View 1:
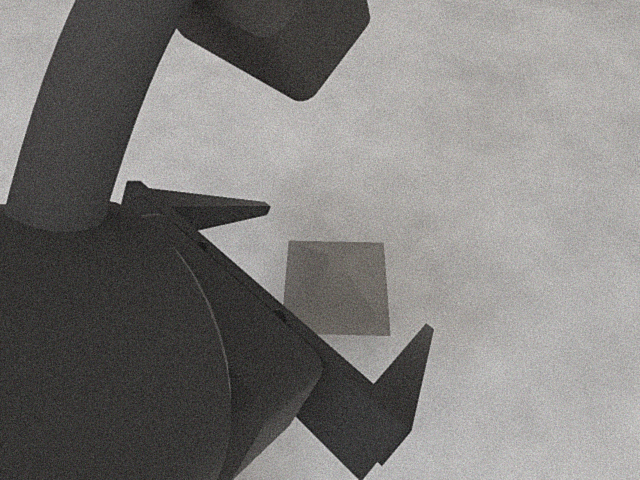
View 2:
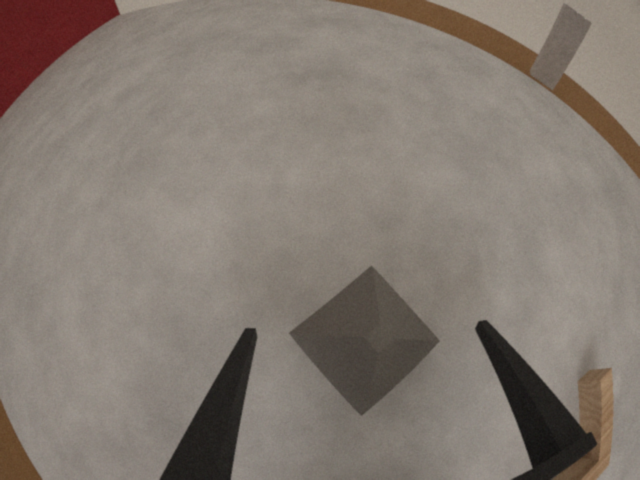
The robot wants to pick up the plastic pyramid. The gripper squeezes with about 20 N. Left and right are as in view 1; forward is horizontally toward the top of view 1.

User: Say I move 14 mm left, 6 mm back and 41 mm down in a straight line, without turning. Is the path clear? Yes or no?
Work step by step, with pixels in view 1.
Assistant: Path of the gripper's tip: [339, 263] to [311, 308]
Height above the table: 20 mm to -21 mm
After 20 mm, a finger hits the table at [255, 234].
Answer: No
